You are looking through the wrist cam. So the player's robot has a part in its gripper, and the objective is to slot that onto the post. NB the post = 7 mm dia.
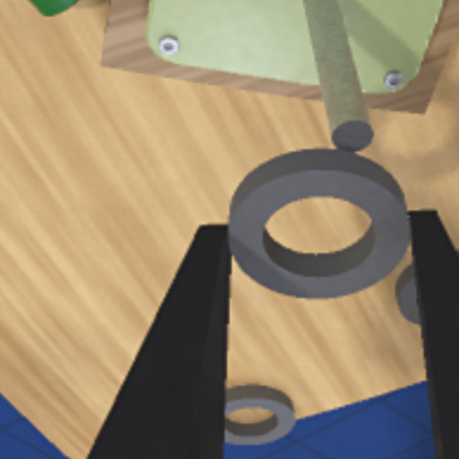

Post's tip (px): [352, 136]
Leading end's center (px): [318, 215]
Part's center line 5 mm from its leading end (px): [319, 235]
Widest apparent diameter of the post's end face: 42 px
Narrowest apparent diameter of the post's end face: 32 px
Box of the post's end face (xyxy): [331, 120, 373, 152]
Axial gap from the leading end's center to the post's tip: 2.4 mm
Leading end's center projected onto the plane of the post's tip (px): [316, 205]
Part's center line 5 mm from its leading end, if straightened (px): [321, 235]
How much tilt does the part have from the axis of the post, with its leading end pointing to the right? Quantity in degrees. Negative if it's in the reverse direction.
4
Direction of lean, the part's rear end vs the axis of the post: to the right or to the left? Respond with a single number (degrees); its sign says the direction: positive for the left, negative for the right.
4
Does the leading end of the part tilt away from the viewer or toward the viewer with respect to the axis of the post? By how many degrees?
Away, 2°
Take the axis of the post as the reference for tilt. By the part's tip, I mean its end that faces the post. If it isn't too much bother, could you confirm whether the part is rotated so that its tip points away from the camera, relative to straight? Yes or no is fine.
Yes
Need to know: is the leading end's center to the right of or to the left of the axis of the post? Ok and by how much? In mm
Left, 8.3 mm
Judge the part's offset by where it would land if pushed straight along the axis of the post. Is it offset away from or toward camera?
Away
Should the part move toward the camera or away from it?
toward
